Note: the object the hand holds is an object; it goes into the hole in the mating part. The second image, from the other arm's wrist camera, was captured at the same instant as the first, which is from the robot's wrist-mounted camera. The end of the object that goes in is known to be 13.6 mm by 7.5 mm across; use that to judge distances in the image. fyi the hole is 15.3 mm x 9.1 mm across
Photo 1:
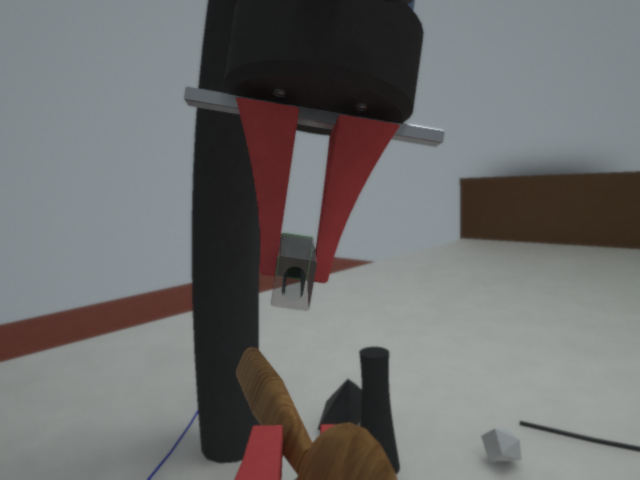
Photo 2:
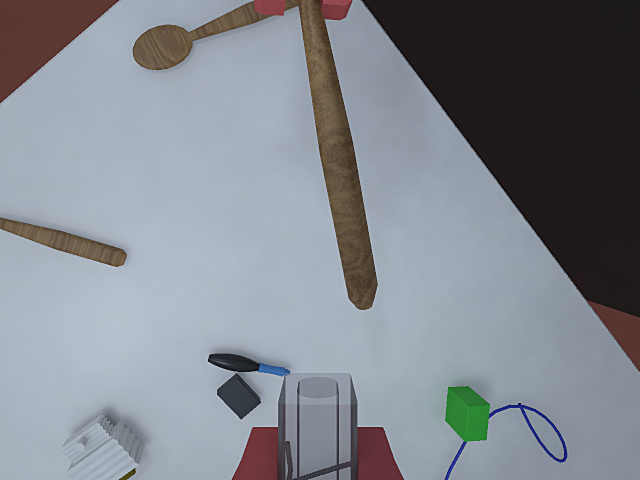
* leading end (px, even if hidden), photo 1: (247, 362)
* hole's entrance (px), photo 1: (293, 284)
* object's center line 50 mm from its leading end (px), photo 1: (270, 401)
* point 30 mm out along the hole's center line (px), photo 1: (292, 314)
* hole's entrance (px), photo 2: (317, 386)
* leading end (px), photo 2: (365, 303)
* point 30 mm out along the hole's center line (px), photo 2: (317, 253)
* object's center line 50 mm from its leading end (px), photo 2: (333, 129)
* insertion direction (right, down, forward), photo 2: [0.00, 1.00, 0.00]
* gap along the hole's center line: 15.0 mm
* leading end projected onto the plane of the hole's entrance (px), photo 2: (365, 354)
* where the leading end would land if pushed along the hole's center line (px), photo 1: (251, 343)

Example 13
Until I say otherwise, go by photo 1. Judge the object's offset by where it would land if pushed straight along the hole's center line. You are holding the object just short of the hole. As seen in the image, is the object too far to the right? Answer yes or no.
No

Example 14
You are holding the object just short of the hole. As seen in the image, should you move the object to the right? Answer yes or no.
Yes

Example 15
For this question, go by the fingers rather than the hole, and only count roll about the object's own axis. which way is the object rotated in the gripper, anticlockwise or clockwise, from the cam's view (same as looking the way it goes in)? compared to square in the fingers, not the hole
clockwise

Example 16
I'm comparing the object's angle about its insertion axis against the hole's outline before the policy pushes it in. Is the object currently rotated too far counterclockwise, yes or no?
No.

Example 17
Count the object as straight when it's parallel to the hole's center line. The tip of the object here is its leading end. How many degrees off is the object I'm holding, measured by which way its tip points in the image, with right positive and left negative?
-12°

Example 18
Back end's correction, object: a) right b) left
b

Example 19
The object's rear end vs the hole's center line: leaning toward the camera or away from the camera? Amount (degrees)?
toward, 19 deg

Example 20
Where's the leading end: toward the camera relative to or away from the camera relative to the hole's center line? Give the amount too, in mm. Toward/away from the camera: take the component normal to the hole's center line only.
away, 29.3 mm

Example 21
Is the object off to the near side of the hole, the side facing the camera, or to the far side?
far

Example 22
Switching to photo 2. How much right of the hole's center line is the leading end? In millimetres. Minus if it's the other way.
+12.1

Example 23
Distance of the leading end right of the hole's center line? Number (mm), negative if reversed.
+12.1
